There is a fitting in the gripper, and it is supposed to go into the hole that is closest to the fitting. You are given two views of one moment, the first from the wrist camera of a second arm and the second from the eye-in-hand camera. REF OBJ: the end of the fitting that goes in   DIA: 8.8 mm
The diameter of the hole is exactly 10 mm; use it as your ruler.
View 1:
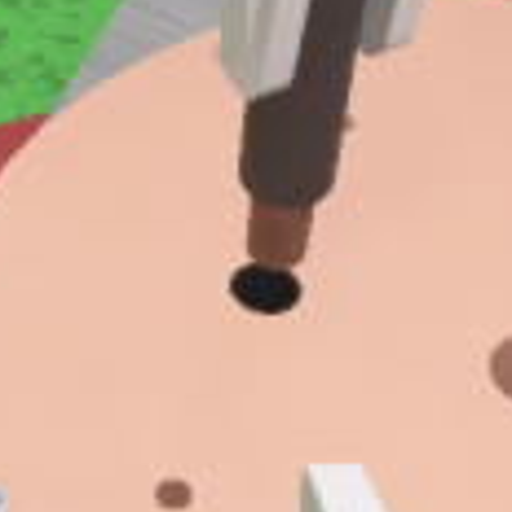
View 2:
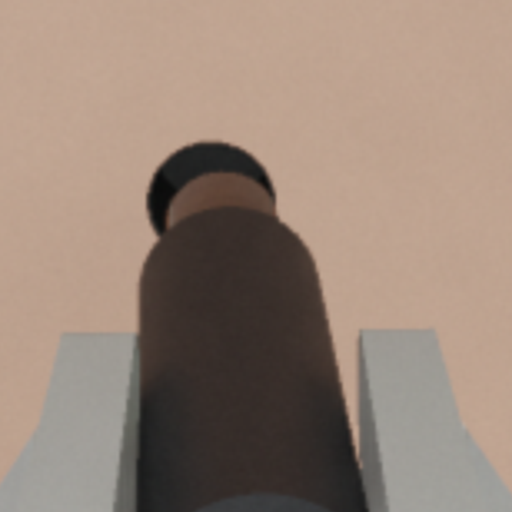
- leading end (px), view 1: (276, 248)
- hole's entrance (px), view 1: (265, 287)
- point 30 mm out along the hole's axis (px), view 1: (292, 136)
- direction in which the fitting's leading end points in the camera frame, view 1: [0.00, 0.66, 0.75]
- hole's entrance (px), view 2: (211, 202)
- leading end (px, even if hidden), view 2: (222, 223)
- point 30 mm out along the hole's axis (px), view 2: (206, 343)
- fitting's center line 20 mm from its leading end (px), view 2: (232, 320)
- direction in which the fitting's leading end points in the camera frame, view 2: [-0.03, -0.27, 0.96]
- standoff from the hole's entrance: 10.6 mm
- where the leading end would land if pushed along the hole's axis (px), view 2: (223, 180)
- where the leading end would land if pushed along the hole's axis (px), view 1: (267, 298)
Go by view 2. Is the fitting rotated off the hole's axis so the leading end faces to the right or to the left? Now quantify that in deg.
2° left
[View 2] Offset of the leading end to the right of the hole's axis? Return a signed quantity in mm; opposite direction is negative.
0.9
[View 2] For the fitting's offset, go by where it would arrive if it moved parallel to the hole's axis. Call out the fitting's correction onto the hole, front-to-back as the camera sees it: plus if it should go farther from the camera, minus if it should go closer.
+2.0 mm
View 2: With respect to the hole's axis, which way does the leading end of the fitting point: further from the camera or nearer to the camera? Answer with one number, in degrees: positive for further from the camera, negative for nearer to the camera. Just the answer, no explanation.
0
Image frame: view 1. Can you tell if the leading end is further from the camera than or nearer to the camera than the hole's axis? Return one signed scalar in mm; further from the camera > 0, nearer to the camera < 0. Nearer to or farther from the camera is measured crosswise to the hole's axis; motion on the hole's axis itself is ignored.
-2.1
